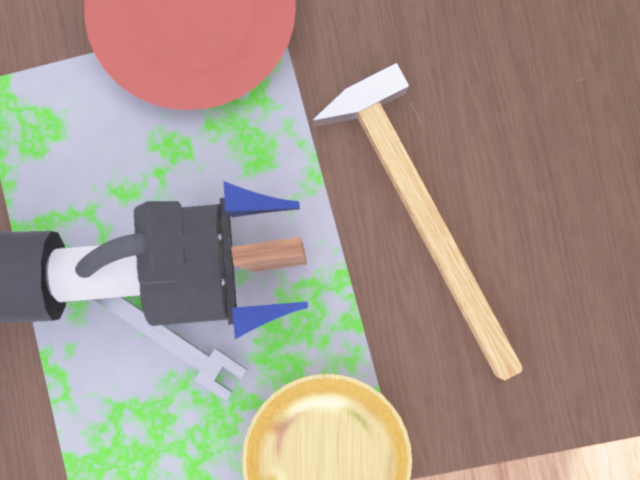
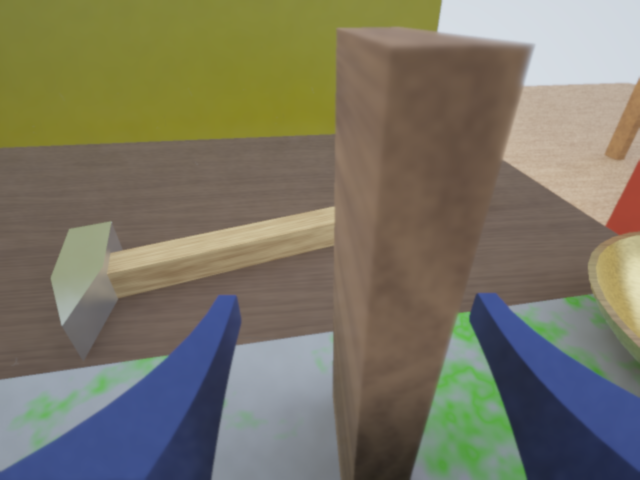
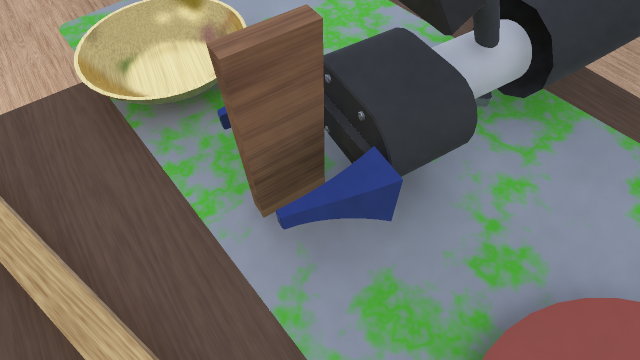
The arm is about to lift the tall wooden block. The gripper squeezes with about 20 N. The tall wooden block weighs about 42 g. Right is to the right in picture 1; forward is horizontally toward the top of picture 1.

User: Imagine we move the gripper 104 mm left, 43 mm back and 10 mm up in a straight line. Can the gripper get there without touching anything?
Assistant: Yes.
